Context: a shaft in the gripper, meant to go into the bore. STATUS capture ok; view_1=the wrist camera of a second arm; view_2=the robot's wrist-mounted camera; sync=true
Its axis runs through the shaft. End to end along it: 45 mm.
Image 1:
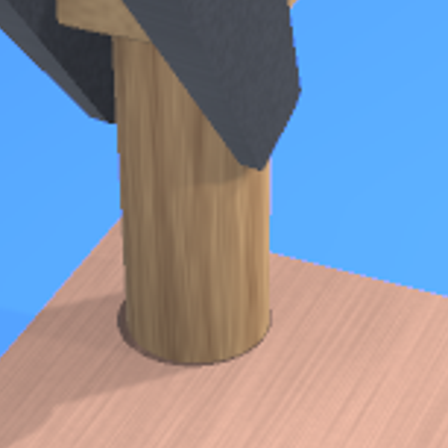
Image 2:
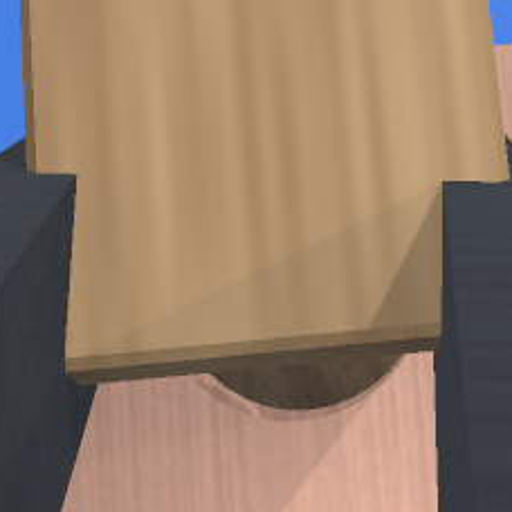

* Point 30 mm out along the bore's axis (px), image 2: [269, 185]
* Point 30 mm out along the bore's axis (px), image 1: [188, 82]
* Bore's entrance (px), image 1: [194, 317]
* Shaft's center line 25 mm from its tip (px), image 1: [193, 124]

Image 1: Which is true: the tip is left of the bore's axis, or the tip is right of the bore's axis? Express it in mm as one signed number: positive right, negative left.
0

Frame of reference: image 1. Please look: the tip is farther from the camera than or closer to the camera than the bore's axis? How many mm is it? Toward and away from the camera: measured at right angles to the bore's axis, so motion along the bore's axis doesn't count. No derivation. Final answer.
0 mm
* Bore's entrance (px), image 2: [291, 285]
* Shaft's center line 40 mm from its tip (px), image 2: [268, 138]
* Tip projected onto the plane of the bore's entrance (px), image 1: [198, 319]
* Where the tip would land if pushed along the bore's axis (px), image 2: [299, 285]
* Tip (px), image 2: [299, 284]
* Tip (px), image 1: [198, 317]

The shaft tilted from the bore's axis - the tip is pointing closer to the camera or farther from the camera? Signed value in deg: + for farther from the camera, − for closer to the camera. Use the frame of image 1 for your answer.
0

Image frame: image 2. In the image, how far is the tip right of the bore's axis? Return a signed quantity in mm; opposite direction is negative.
1

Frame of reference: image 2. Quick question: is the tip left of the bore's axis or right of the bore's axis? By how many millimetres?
Right, 1 mm
